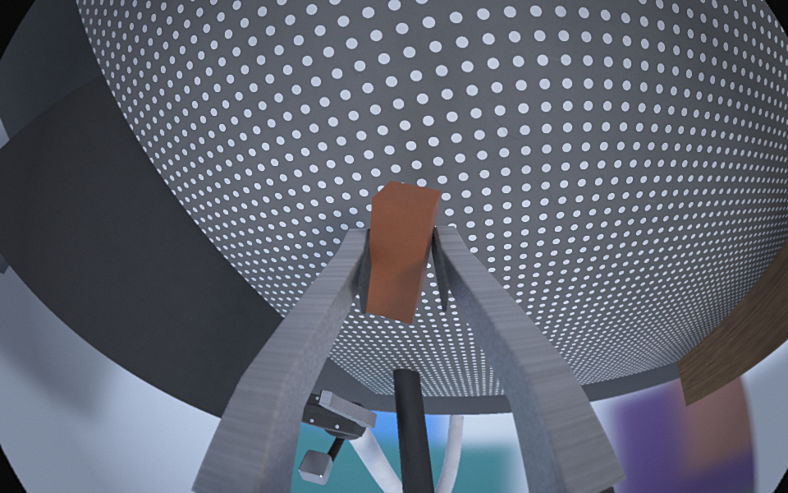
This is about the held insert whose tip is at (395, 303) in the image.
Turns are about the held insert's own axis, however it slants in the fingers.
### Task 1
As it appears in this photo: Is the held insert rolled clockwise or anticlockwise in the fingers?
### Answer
clockwise
